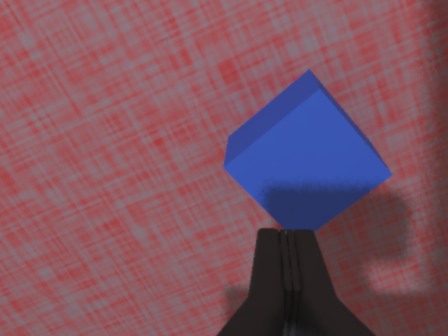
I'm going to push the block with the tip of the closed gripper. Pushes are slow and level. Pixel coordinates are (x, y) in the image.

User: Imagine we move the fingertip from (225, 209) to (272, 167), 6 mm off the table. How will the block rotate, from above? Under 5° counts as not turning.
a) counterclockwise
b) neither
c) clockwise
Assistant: b
